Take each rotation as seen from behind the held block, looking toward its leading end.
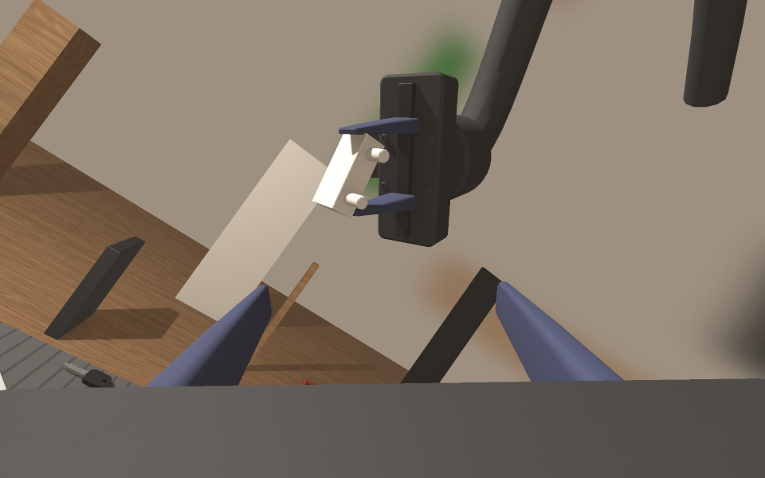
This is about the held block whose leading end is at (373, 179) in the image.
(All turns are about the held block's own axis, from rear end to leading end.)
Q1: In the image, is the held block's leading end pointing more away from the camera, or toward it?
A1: Toward
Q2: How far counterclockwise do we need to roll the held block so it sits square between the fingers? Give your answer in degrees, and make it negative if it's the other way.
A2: -30
